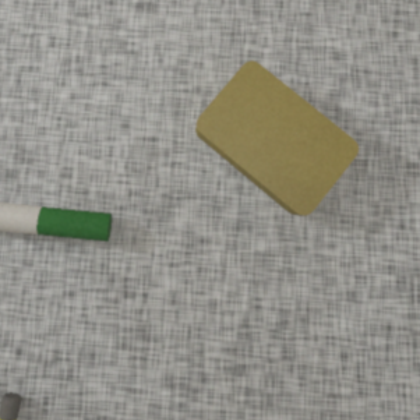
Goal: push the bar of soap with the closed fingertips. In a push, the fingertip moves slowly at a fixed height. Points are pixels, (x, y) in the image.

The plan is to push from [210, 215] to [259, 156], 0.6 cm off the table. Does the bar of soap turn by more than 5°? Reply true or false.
false

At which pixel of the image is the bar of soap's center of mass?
[273, 138]

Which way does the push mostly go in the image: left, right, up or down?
up
